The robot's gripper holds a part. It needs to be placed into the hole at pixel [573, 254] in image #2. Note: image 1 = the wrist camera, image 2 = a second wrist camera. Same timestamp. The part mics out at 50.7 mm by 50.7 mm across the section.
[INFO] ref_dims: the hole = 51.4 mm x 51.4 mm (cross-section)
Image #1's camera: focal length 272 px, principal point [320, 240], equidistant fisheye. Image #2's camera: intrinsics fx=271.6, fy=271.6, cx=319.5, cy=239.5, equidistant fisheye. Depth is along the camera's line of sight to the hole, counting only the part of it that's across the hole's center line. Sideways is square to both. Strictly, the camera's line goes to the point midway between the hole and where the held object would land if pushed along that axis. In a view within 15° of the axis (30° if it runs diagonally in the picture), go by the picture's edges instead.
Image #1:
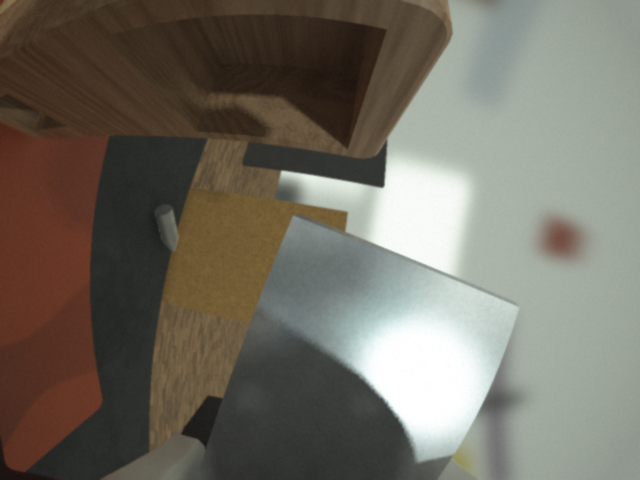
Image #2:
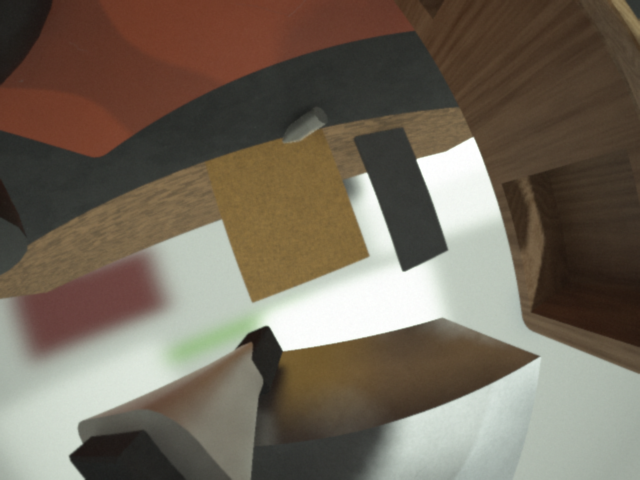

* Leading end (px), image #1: [388, 267]
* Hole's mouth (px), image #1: [250, 95]
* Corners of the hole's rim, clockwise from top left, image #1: [105, 35], [387, 29], [347, 149], [196, 131]
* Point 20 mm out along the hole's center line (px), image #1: [228, 174]
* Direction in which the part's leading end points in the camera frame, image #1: [0.37, -0.92, 0.13]
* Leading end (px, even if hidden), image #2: [480, 397]
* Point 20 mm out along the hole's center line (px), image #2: [535, 282]
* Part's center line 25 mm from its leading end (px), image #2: [418, 423]
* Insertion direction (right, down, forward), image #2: [0.94, -0.34, 0.04]
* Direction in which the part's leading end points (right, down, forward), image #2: [0.98, -0.14, 0.12]
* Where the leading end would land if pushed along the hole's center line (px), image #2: [546, 351]
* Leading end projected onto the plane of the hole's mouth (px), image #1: [403, 150]
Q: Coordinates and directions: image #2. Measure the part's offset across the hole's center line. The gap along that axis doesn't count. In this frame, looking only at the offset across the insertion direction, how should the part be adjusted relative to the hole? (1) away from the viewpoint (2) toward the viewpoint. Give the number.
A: 2
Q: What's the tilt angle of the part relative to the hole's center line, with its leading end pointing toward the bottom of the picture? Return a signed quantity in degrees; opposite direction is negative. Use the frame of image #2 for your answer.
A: +6
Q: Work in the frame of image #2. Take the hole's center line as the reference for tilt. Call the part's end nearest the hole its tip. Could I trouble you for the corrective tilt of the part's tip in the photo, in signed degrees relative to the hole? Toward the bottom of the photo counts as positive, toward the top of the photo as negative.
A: -6°
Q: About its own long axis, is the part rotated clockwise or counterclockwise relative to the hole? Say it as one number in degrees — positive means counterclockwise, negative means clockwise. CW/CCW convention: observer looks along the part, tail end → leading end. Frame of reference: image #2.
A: +1
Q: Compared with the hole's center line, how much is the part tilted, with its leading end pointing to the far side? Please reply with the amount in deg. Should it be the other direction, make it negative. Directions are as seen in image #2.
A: +11
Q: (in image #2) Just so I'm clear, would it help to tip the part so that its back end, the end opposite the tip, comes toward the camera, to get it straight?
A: No
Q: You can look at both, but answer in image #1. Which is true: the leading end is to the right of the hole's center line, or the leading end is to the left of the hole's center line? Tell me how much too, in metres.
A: 0.0414 m right
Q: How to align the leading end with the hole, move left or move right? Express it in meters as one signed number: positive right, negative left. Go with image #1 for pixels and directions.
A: -0.0414
